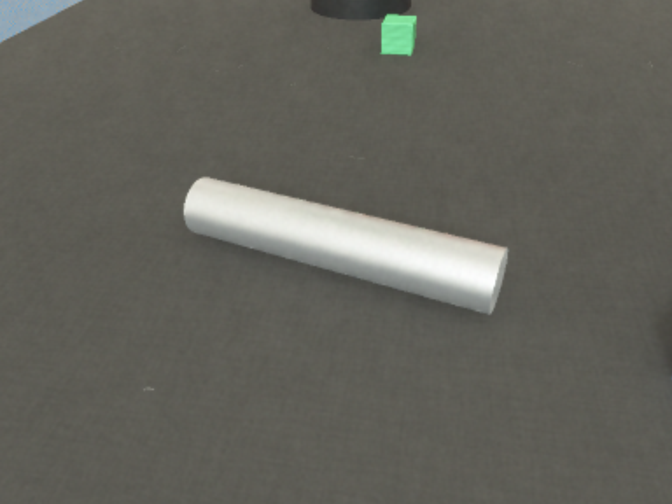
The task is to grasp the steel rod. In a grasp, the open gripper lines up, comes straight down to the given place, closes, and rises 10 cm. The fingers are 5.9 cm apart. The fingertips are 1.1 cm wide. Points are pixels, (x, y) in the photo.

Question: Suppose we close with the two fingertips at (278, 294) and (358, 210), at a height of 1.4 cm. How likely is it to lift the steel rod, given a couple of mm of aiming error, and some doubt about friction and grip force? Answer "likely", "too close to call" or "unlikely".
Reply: too close to call
